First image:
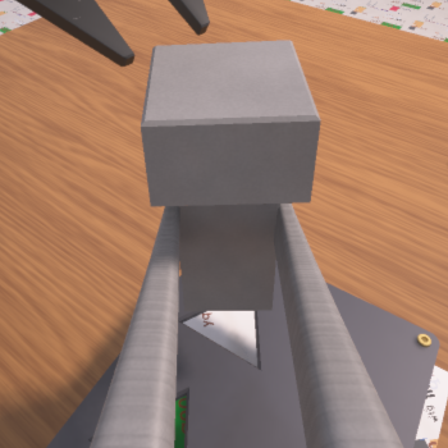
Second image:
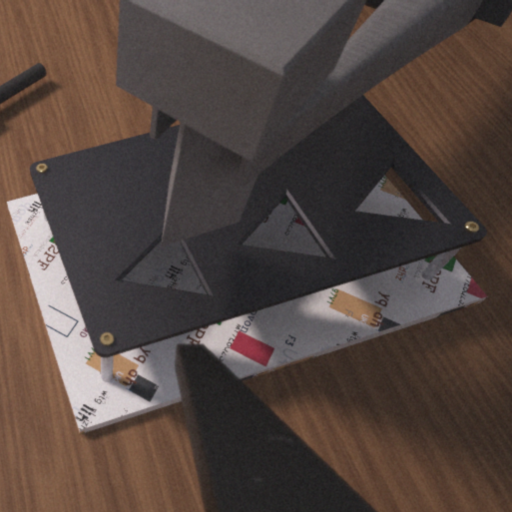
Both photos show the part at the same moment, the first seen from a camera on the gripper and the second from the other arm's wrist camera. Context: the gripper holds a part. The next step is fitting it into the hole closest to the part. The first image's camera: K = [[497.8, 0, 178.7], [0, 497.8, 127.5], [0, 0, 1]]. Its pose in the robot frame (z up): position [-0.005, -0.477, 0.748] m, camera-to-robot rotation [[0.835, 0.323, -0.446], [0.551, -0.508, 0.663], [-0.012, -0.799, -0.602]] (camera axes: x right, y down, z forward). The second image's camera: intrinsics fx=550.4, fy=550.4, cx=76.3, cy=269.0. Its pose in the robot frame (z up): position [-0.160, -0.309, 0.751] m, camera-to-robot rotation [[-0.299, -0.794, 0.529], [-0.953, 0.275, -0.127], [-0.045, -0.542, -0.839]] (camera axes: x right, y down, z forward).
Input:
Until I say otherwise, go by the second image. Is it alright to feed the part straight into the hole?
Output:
Not yet. Tilt the part's tail end 3 degrees to the far side, pivoting on its bottom. Twist it 32 degrees clockwise, as seen from its tail end. Shift the part 5 mm left and 3 mm to the near side. Then slide it straight in.
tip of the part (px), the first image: (226, 289)
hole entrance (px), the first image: (230, 322)
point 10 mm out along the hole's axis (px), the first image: (231, 307)
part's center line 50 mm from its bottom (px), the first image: (226, 186)
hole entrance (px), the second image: (167, 264)
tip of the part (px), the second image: (189, 215)
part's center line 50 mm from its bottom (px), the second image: (216, 111)
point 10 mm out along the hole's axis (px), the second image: (169, 250)
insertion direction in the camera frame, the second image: [0.04, 0.54, 0.84]
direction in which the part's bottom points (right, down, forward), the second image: [0.03, 0.50, 0.87]
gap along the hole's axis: 29 mm
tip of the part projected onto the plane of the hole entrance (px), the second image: (180, 260)
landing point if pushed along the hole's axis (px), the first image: (223, 333)
